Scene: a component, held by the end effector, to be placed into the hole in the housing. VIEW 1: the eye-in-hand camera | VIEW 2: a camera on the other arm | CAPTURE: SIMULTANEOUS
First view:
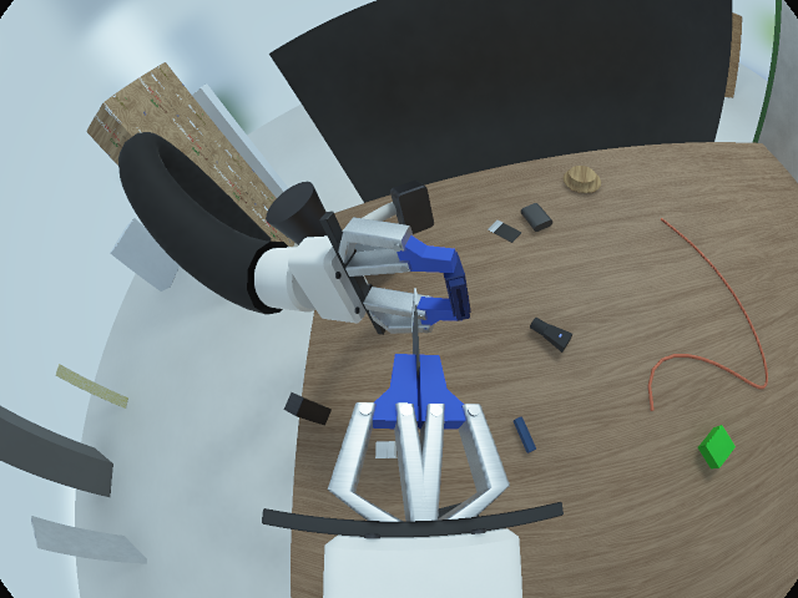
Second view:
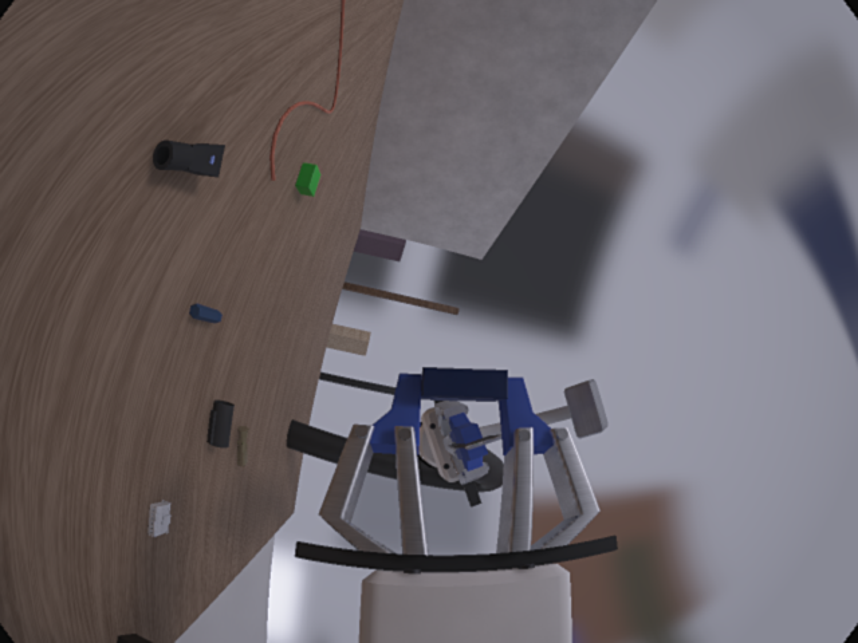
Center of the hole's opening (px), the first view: [461, 303]
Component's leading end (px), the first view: [413, 303]
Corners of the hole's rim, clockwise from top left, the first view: [456, 289], [460, 288], [465, 316], [461, 317]
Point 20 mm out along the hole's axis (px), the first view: [468, 331]
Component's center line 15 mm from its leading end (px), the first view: [414, 327]
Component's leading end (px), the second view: [491, 441]
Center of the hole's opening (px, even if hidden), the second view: [457, 389]
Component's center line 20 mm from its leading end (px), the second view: [481, 441]
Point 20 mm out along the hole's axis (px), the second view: [452, 392]
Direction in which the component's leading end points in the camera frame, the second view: [0.09, -0.35, -0.93]
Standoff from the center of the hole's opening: 9.7 mm
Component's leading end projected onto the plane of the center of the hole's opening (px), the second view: [496, 442]
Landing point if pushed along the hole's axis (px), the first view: [412, 290]
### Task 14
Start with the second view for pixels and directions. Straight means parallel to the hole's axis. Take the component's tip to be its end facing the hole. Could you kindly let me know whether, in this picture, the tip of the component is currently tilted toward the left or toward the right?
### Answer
The tip is tilted toward the right.
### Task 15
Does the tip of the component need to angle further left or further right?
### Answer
Further left
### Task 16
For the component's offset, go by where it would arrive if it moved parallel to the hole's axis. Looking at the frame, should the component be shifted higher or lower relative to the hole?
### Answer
Higher
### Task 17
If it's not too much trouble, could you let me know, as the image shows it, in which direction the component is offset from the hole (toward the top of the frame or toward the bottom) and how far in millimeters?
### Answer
Toward the bottom of the frame, 24.7 mm
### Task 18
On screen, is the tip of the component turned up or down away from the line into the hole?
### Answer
up
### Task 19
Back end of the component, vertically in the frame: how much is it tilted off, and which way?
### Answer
4.0°, down
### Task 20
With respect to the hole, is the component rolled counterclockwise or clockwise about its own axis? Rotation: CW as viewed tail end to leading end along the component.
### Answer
Clockwise
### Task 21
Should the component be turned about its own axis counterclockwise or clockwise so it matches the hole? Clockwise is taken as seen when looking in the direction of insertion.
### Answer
Counterclockwise
